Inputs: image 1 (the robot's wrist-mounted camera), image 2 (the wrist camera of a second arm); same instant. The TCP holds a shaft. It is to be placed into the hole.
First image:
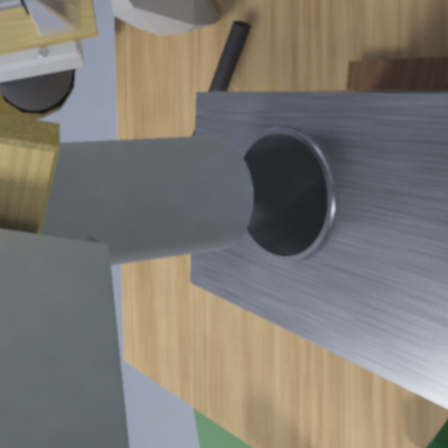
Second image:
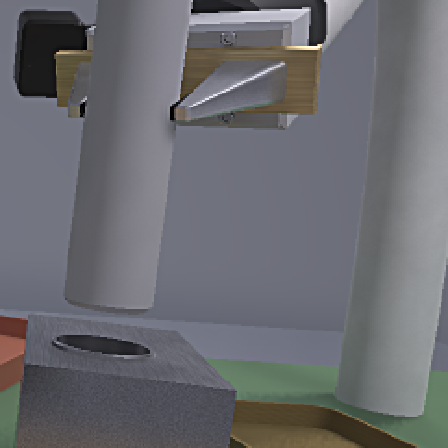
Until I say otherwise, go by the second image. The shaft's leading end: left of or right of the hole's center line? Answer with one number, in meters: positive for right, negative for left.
-0.0003

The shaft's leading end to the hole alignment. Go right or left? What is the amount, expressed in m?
right, 0.0003 m

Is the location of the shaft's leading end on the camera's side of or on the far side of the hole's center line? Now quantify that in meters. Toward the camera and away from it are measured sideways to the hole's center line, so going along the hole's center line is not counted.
camera's side, 0.0059 m
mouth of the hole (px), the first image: x=277, y=195
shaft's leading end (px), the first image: x=219, y=192
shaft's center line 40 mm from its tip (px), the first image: x=75, y=205
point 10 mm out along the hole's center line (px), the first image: x=246, y=198
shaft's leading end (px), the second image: x=106, y=307
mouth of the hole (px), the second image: x=102, y=344
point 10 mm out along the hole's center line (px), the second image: x=106, y=315
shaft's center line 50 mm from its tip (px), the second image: x=125, y=153
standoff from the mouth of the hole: 0.0136 m
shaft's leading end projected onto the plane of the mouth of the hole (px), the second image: x=101, y=347
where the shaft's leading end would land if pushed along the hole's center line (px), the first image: x=261, y=188
